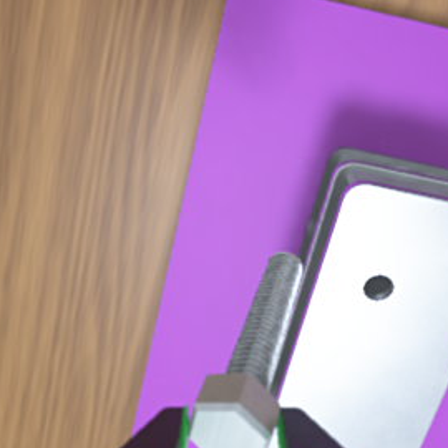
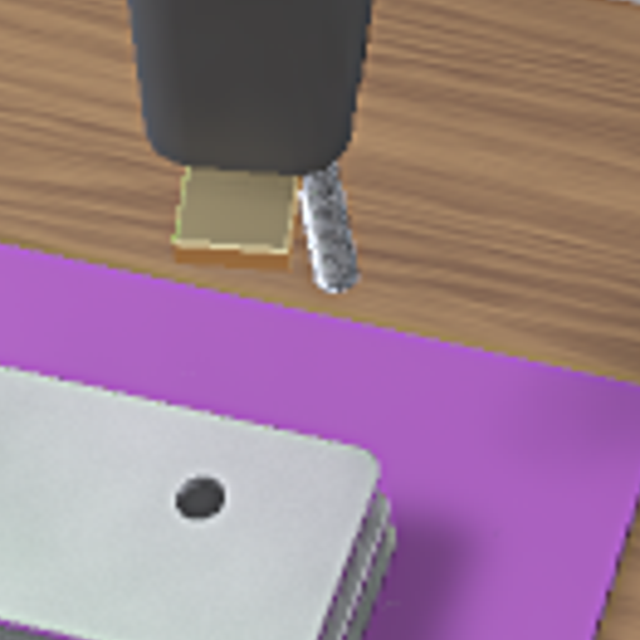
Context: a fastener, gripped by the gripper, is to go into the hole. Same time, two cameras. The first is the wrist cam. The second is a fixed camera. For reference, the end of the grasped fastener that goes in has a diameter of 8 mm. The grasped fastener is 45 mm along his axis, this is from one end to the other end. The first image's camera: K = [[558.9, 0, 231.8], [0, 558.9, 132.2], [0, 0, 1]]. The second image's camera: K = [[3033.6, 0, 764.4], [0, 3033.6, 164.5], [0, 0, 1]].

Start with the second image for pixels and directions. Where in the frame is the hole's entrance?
(200, 498)
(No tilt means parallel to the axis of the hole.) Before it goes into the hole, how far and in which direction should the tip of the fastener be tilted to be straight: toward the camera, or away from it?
16° away from the camera
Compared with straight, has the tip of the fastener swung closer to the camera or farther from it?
closer
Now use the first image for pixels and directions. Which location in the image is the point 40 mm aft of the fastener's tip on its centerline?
(235, 414)
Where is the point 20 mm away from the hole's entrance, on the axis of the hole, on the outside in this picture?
(398, 335)
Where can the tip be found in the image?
(285, 265)
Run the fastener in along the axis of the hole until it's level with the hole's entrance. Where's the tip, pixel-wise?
(275, 206)
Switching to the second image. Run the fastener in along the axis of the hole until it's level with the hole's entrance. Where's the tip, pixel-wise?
(358, 360)
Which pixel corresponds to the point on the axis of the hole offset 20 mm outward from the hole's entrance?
(181, 444)
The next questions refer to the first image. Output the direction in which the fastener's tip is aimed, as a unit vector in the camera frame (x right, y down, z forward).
[0.28, -0.37, 0.89]
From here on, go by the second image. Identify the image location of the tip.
(338, 279)
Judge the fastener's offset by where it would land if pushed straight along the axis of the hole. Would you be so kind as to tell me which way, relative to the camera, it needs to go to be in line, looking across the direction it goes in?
Toward the camera
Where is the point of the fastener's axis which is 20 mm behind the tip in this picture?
(320, 194)
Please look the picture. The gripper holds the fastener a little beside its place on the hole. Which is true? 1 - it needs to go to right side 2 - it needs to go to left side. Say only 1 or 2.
2
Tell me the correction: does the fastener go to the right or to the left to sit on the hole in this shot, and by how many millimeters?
To the left, 34.8 millimeters
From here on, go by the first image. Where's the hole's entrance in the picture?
(378, 288)
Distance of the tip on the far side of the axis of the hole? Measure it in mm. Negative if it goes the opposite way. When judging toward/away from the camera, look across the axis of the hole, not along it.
-33.7
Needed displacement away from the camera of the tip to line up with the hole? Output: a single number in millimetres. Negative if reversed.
33.7
